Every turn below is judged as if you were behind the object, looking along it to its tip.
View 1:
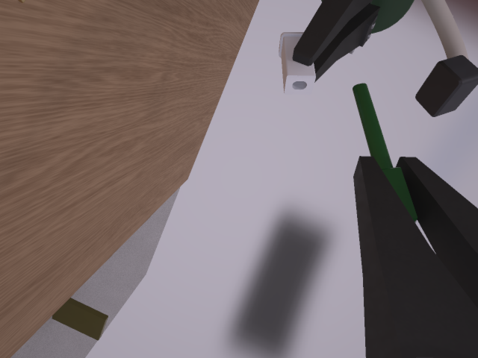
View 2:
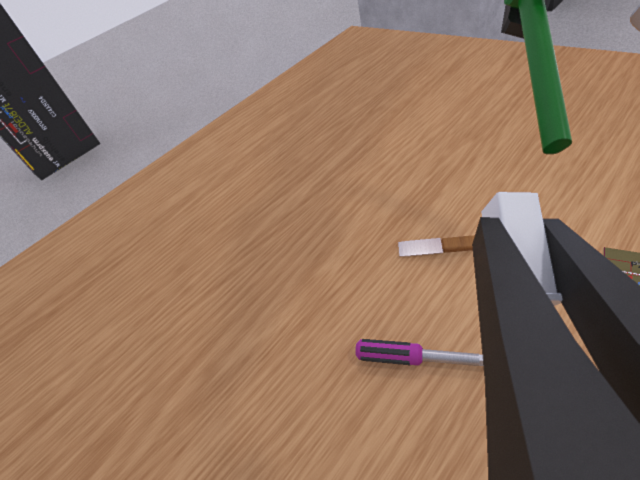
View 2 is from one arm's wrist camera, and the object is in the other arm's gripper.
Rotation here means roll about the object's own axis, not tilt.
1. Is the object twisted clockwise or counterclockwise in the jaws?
Counterclockwise
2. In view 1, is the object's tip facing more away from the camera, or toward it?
Away
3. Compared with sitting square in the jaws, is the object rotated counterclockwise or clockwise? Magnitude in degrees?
Counterclockwise, 17°
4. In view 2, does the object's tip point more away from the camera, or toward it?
Toward
